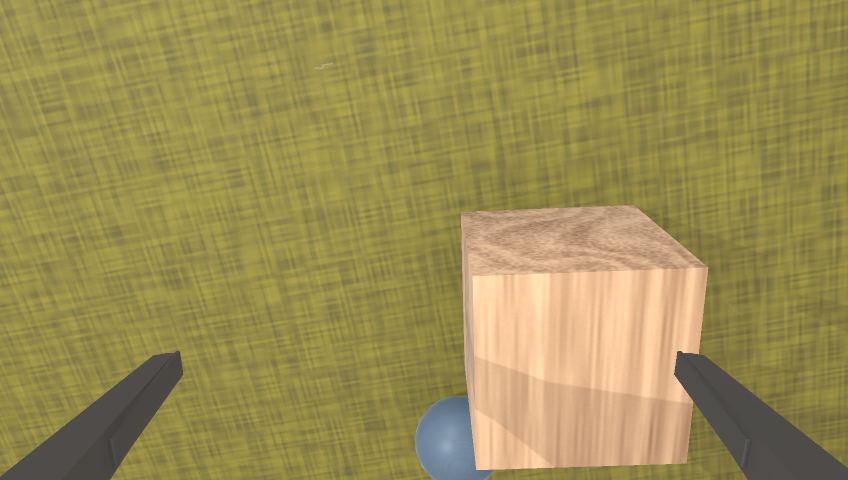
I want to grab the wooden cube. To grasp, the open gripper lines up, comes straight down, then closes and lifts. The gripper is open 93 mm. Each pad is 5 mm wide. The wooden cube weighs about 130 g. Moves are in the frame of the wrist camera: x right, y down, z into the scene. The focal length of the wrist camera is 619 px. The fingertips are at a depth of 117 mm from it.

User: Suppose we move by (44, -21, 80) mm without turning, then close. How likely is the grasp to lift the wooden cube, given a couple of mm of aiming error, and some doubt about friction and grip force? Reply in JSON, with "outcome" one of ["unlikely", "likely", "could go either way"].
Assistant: {"outcome": "likely"}

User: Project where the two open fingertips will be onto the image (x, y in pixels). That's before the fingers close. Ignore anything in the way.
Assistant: (417, 247) and (710, 246)

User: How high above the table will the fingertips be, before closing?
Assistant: 22 mm
